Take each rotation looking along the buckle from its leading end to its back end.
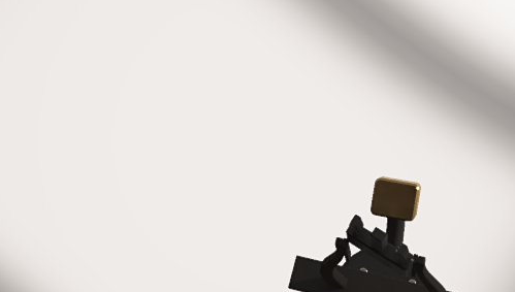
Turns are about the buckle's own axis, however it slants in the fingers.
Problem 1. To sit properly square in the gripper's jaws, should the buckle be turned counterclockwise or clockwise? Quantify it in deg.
Counterclockwise, 19.8°

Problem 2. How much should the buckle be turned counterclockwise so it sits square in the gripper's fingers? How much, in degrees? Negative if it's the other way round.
+19.8
